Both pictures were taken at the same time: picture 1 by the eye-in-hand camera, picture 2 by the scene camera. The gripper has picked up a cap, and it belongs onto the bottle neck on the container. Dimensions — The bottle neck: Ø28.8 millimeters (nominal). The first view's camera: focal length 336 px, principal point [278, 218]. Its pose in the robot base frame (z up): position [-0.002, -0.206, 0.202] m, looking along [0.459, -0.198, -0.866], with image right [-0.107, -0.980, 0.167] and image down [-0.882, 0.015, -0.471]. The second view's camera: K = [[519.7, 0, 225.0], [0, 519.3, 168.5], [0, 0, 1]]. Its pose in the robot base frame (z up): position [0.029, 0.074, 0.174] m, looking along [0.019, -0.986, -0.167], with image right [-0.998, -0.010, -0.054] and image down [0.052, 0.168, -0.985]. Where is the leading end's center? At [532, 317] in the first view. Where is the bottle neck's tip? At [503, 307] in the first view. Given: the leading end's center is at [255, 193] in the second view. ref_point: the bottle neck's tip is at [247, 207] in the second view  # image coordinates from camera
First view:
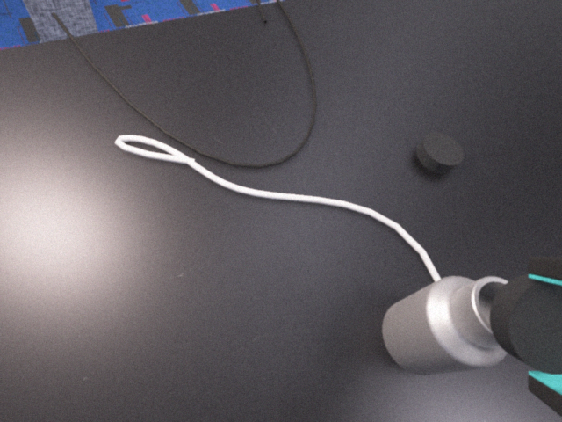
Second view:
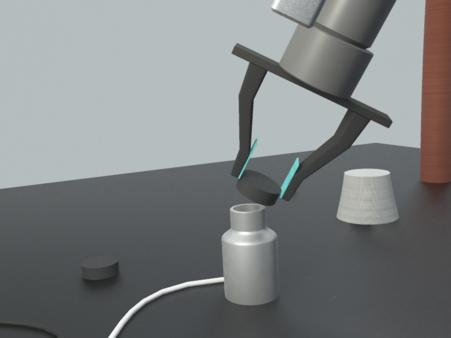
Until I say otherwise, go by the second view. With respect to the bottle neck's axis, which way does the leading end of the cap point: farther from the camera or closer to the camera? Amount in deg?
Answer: 12° farther

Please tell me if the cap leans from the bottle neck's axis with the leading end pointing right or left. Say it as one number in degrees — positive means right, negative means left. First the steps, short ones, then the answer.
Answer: Leading end at [255, 193]
10 mm back along its center line: [260, 183]
If it were straight, that would be at [254, 181]
The difference has a component of 5.9 px right
At about 1.26 px/mm, that's 5.9 / 1.26 = 4.7 mm
Its rear end leans asin(4.7 / 10) = 28° that way, so its leading end points left
Answer: -28

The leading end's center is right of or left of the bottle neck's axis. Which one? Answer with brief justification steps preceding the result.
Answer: Leading end at [255, 193], bottle neck at [247, 207]
Gap along the axis ≈ 11.3 mm
Pushed straight on, it lands at [256, 207]
Its miss has a component of 8.3 px right
Scale that way ≈ 1.25 px/mm
Offset = 8.3 / 1.25 = 6.6 mm
Answer: Right

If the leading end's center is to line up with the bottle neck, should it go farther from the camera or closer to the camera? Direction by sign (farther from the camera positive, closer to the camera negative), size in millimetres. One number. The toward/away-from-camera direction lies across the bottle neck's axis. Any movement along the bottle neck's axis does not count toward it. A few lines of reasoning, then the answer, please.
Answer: The second view: leading end at [255, 193], bottle neck at [247, 207]
The first view: leading end at [532, 317], bottle neck at [503, 307]
Let g be the gap along the axis, d the offset away from the second view's camera, and s the offset to the right in the second view
s ≈ 6.6 mm
In the second view it looks 11.1 mm out along the axis: 0.97 g + 0.24 d = 11.1
In the first view it looks 7.4 mm out along the axis: 0.7 g + 0.7 d - 0.15 s = 7.4
Solving: g = 11.3 mm, d = 0.7 mm
Answer: -0.7
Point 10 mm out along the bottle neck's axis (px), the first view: [522, 301]
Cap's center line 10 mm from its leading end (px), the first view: [553, 325]
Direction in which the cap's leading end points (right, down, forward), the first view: [0.00, 0.00, 1.00]
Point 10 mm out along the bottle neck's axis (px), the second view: [247, 195]
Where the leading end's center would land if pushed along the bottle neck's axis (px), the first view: [511, 323]

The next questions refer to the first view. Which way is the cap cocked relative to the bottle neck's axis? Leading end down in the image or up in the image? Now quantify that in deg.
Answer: 25° up

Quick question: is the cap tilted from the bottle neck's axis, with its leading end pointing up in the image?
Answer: Yes
